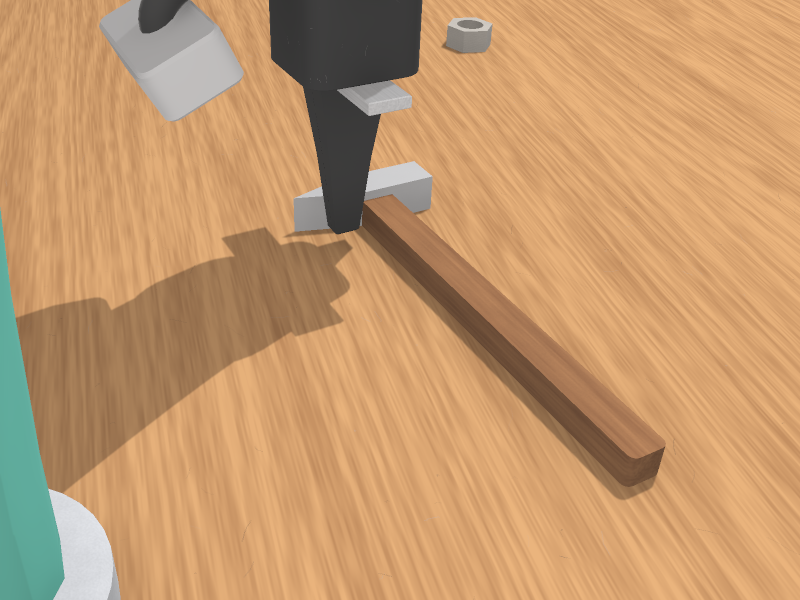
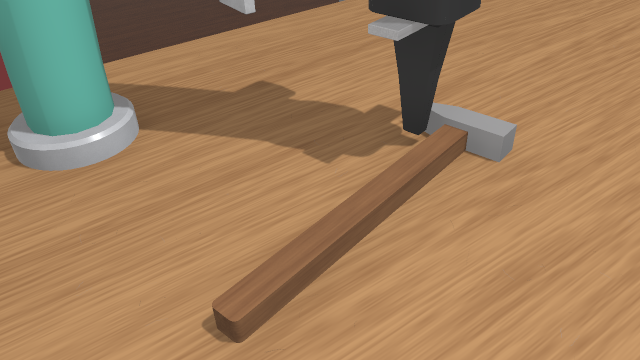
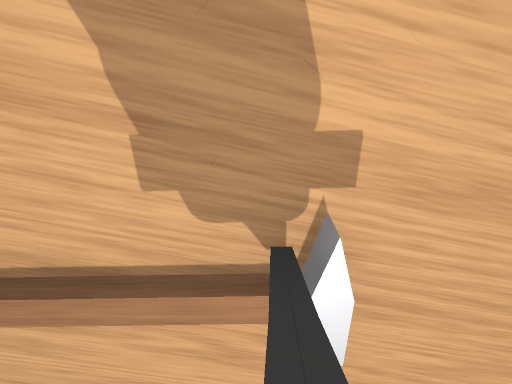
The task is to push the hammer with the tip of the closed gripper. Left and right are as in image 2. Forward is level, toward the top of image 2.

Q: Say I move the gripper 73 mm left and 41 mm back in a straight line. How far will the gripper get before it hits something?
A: All the way
